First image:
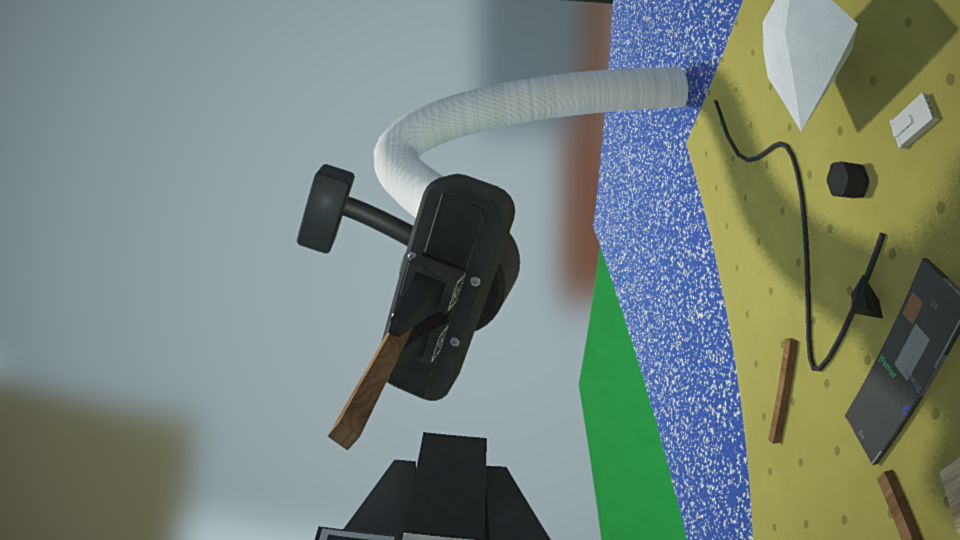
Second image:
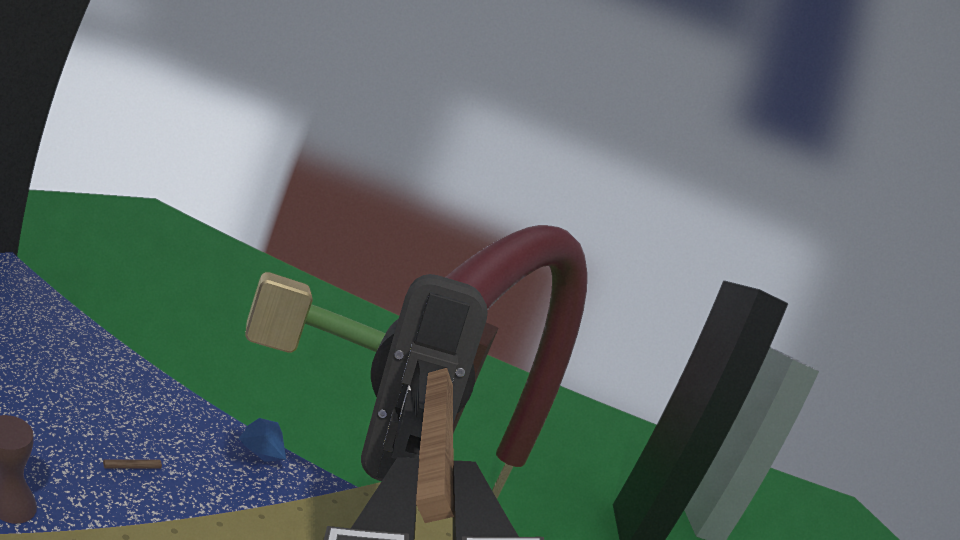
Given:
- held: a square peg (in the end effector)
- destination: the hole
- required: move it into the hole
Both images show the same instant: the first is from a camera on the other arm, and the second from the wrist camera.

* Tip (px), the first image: (343, 436)
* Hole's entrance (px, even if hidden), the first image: (453, 458)
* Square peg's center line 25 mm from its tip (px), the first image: (366, 392)
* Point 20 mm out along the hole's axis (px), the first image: (457, 417)
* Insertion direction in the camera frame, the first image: [-0.03, 0.35, -0.94]
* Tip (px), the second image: (440, 378)
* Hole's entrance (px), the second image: (417, 445)
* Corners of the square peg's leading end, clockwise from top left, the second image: (428, 372), (446, 367), (452, 384), (434, 389)
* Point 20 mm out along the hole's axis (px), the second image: (414, 470)
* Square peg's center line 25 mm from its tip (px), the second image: (438, 409)
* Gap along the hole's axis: 5 mm
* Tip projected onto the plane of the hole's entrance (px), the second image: (440, 374)
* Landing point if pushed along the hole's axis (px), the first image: (339, 446)
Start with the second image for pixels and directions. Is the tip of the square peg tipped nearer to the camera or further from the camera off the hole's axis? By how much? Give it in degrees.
Nearer, 4°
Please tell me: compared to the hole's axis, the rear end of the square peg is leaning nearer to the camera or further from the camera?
Further
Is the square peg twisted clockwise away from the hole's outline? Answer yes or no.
No
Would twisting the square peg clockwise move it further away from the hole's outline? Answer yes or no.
No
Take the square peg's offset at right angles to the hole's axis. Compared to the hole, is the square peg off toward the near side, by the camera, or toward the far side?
Toward the near side, 32 mm.
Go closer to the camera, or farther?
Farther.
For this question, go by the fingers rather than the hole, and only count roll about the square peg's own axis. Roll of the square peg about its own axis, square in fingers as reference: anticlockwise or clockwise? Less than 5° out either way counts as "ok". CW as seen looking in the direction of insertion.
Anticlockwise
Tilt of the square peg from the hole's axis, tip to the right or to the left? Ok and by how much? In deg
0°
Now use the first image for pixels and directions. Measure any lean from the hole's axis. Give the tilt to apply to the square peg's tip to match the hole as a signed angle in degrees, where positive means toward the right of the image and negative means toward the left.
+4°
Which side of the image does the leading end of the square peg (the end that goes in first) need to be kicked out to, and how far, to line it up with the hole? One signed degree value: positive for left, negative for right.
-4°
